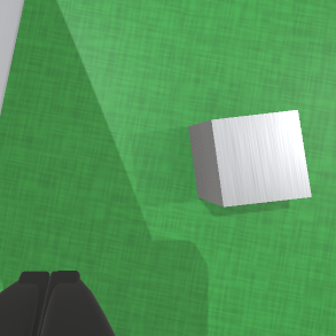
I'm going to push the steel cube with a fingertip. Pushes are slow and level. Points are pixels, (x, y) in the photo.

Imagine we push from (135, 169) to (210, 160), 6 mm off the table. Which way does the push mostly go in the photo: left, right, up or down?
right

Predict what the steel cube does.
It slides along with almost no turn.
